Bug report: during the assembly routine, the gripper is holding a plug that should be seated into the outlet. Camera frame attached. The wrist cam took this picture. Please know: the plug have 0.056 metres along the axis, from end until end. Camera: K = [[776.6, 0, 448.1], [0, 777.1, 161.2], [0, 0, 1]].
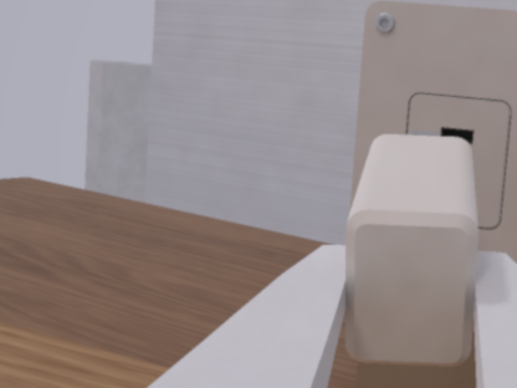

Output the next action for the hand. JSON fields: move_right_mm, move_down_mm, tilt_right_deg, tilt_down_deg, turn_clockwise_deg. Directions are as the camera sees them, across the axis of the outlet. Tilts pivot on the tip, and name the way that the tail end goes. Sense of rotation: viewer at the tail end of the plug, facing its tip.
{"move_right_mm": 1.3, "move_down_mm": 2.2, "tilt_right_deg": -10, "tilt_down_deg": -14, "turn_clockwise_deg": 1}
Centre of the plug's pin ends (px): x=423, y=163
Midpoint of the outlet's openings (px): x=454, y=161
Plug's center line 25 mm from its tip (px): x=418, y=209
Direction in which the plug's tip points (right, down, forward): [0.00, -0.33, 0.95]
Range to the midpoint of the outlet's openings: 19.1 cm
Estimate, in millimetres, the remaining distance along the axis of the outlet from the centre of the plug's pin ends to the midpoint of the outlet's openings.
Can't tell exactly from nearly end-on: roughly 25 to 45 mm. A side view would settle it.
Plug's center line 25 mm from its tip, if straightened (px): x=393, y=176
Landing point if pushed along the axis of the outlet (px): x=449, y=152
